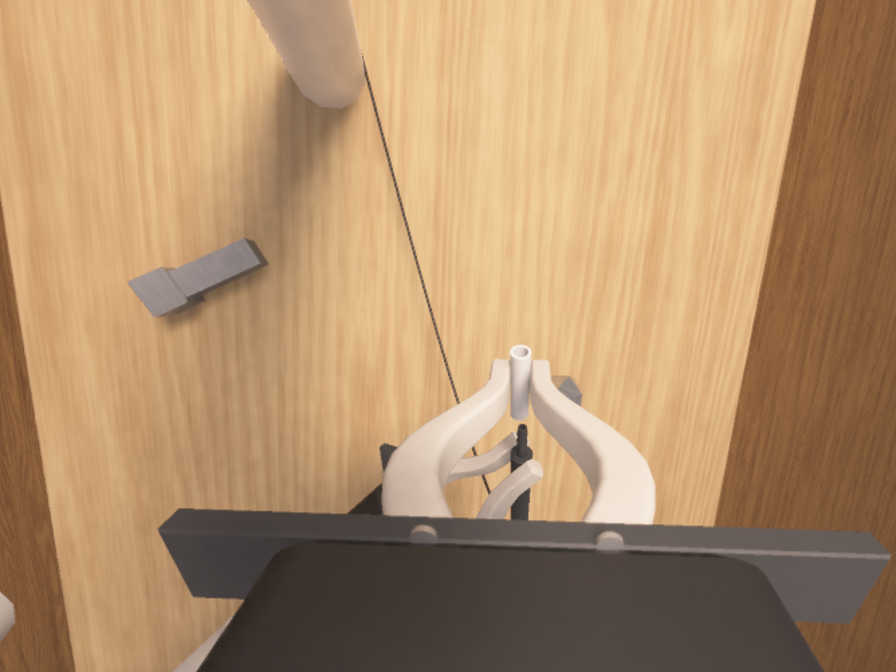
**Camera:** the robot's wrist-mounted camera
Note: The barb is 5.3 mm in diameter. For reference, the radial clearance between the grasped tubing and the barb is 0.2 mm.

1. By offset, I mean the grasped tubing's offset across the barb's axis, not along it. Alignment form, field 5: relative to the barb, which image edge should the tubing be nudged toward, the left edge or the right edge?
Right edge

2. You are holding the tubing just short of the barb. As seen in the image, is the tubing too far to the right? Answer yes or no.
No

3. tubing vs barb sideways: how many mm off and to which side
1.6 mm, left

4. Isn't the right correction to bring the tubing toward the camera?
Yes
